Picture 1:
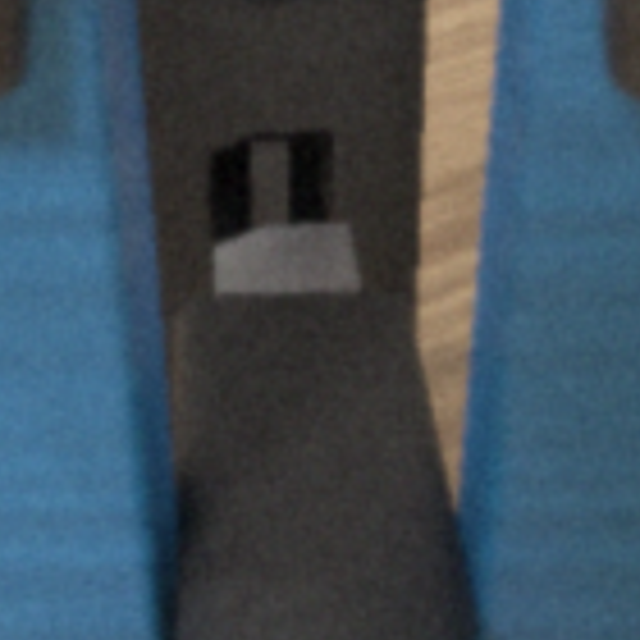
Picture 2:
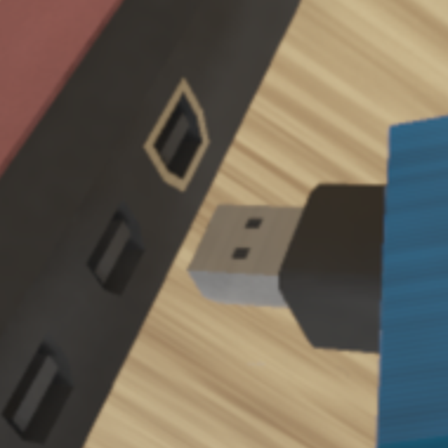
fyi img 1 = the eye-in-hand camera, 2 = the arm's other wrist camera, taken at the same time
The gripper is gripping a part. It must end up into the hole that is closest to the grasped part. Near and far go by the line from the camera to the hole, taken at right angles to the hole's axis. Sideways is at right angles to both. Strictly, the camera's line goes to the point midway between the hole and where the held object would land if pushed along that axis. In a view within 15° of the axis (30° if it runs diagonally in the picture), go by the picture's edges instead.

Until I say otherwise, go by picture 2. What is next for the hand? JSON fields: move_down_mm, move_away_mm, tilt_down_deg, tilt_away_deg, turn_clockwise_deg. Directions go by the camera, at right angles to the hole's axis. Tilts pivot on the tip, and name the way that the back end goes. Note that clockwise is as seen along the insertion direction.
{"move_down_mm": -0.1, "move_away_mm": 0.0, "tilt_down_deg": 0, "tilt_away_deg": 0, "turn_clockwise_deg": 0}
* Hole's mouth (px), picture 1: (271, 197)
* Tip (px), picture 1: (281, 290)
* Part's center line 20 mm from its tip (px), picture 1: (303, 484)
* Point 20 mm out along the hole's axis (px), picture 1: (289, 357)
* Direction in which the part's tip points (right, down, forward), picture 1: [-0.06, -0.60, 0.80]
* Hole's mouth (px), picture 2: (119, 252)
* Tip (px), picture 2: (213, 257)
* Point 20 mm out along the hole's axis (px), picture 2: (275, 260)
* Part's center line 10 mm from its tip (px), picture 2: (295, 262)
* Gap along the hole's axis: 12.5 mm
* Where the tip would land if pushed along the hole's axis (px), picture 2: (119, 252)
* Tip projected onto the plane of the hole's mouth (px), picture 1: (271, 196)

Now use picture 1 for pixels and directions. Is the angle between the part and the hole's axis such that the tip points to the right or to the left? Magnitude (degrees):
0°
